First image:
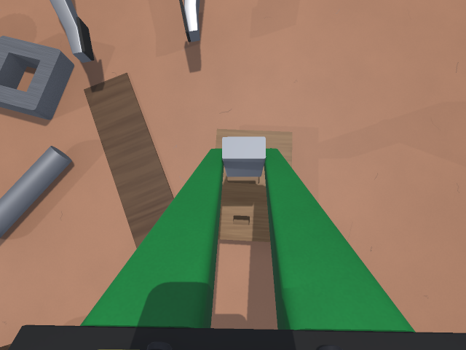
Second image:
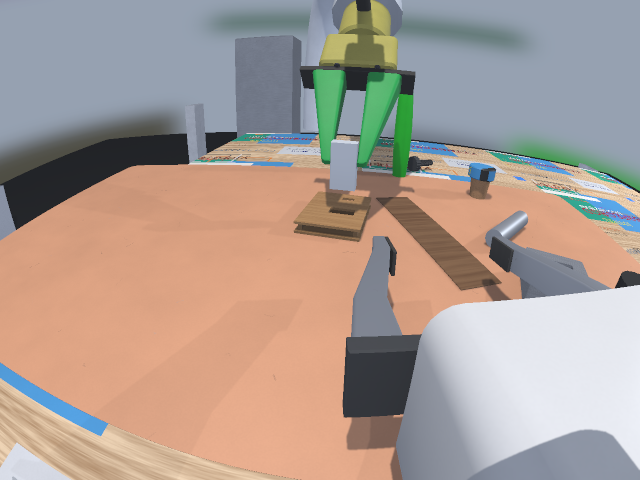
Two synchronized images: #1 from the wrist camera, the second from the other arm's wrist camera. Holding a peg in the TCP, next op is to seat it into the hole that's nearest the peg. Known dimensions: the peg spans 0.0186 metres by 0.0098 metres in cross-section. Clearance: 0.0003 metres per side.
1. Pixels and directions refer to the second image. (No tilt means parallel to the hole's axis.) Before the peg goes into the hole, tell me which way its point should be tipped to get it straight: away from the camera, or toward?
Toward
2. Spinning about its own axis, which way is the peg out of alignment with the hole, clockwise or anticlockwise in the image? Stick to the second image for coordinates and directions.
It's out anticlockwise.
